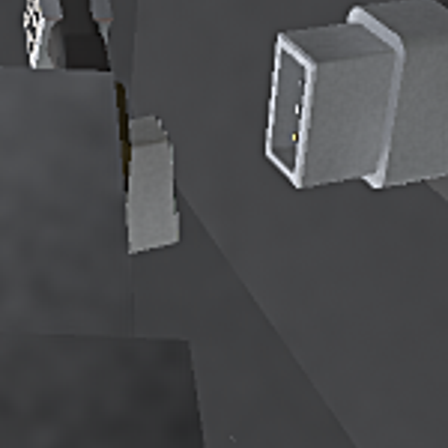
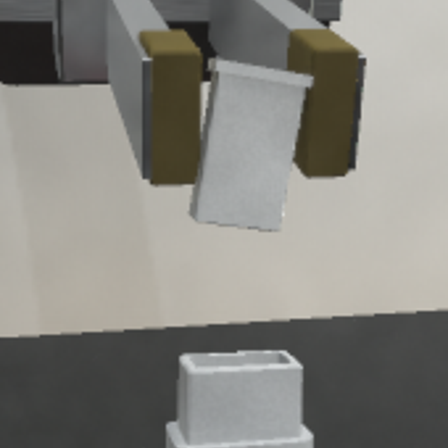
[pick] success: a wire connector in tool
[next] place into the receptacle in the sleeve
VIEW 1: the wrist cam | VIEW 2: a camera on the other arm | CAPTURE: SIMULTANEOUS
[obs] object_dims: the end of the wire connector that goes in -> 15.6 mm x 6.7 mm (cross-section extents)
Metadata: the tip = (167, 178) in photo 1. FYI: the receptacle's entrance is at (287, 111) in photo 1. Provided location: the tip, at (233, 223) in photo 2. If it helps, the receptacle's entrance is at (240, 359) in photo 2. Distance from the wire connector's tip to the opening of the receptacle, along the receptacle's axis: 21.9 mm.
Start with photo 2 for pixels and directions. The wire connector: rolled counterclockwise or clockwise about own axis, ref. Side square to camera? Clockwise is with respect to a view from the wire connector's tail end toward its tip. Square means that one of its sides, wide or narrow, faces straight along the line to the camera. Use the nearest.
counterclockwise
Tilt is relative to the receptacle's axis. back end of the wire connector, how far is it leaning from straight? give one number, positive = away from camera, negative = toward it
-3.6°
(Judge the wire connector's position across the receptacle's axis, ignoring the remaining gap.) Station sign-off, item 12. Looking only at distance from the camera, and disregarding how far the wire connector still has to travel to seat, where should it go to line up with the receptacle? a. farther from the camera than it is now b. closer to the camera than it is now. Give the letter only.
b
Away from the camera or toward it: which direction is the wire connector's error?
Away from the camera.
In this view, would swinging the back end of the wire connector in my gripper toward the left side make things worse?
No
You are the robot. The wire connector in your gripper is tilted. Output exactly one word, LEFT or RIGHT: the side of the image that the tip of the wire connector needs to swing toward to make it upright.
RIGHT
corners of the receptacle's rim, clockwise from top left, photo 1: (280, 46), (307, 69), (294, 175), (269, 150)
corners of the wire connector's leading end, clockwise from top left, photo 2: (187, 214), (270, 225), (280, 233), (194, 222)
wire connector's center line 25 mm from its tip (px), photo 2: (257, 83)
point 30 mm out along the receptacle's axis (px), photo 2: (243, 181)
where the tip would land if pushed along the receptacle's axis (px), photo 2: (231, 345)
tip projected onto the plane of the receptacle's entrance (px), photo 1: (322, 151)
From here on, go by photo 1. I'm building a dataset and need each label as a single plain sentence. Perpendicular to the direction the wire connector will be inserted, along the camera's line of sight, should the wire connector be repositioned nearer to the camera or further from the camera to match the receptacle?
It should be repositioned further from the camera.
